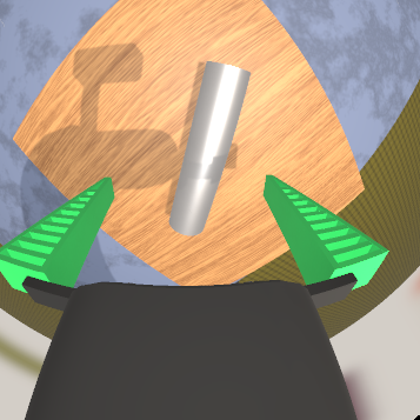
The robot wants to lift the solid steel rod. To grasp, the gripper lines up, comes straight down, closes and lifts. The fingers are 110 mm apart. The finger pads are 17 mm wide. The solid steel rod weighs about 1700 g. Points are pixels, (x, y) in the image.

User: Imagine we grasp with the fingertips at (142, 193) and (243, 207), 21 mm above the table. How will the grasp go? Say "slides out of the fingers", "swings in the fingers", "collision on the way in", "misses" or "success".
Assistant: swings in the fingers
